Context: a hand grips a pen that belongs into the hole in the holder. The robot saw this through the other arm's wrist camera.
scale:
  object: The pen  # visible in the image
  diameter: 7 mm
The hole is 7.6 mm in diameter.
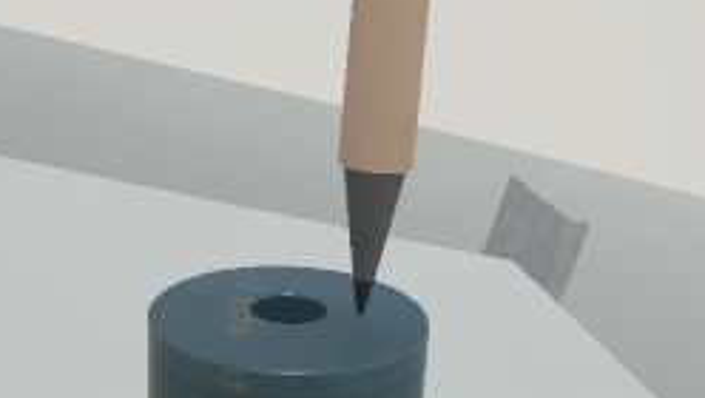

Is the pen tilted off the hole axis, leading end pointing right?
no

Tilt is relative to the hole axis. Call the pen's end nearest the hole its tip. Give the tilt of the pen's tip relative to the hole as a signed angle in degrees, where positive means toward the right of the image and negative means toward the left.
-2.2°

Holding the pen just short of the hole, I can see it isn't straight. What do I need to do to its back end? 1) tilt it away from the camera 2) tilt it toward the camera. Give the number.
2

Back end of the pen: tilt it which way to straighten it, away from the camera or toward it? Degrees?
Toward the camera, 2.3°

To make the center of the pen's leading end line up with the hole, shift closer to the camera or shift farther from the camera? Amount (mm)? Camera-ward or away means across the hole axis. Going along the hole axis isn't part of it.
farther, 1.8 mm

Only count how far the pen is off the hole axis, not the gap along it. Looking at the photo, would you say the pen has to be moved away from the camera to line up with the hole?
Yes

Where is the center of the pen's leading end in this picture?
(360, 313)

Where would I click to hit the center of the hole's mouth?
(288, 307)

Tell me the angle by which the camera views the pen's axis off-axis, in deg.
70.4°

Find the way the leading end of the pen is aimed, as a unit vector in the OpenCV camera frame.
[-0.08, 0.98, 0.21]

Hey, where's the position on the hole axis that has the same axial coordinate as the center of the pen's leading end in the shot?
(288, 303)

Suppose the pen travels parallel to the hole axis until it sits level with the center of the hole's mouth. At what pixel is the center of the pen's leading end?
(359, 318)
